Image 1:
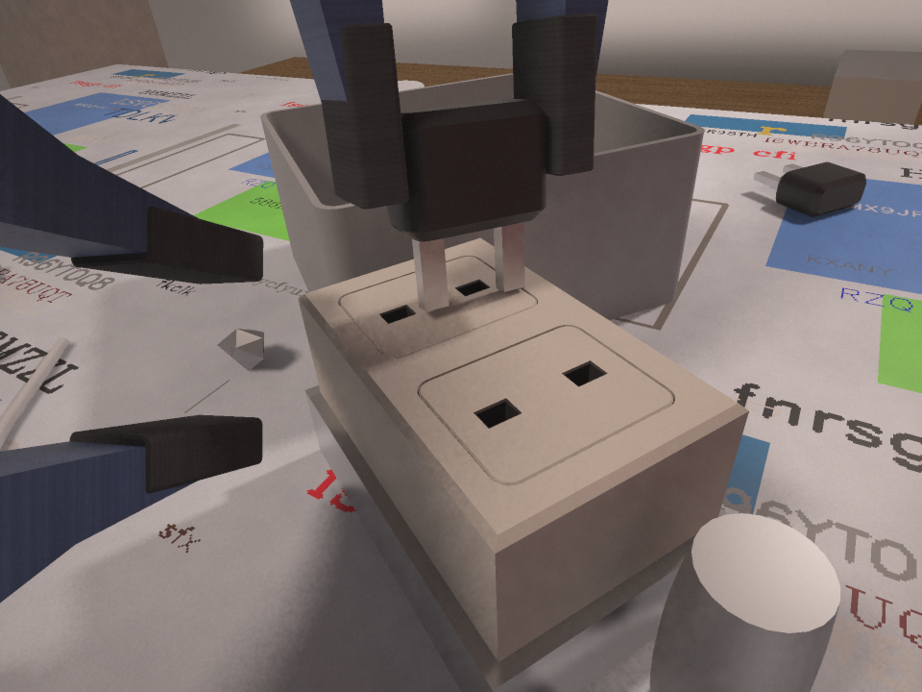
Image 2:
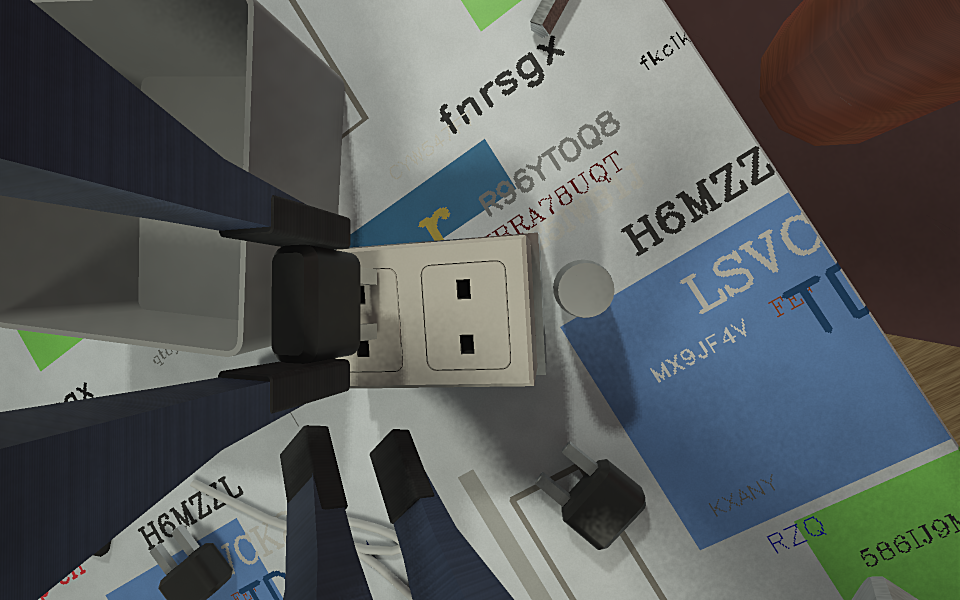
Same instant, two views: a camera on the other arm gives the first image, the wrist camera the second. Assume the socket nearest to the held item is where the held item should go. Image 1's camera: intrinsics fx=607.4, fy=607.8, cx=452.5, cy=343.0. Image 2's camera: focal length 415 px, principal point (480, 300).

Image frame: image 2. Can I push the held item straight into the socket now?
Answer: Not yet. Swing the held item's back end 6 degrees toward the bottom of the picture and 9 degrees toward the viewer, pivoting on its tip. Turn it 3 degrees anticlockwise, as seen from its back end. Shift the held item 5.9 mm toward the bottom of the picture and 7.8 mm away from the viewer. Then push it straight in.

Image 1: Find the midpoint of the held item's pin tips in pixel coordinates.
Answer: (473, 298)

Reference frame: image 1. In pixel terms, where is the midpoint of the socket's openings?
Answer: (436, 300)

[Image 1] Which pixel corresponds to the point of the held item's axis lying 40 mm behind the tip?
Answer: (463, 131)

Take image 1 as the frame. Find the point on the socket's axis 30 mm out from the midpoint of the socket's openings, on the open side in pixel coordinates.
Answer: (426, 187)

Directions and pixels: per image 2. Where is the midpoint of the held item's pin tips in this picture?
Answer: (373, 304)

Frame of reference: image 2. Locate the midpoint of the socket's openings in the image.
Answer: (360, 321)

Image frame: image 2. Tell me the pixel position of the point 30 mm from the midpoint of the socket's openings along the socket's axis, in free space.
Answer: (320, 331)

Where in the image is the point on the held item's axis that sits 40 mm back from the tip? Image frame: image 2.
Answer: (300, 304)

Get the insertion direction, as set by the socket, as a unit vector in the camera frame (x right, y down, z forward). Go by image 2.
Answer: [0.18, -0.06, 0.98]

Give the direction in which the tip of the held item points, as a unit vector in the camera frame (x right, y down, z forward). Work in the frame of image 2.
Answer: [0.34, 0.01, 0.94]

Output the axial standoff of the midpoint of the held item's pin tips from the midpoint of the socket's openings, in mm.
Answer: 1.4 mm

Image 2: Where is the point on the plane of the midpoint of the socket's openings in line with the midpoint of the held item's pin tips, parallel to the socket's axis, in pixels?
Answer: (374, 303)

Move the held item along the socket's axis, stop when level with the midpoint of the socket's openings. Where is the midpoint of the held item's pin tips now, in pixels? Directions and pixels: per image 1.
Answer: (473, 303)
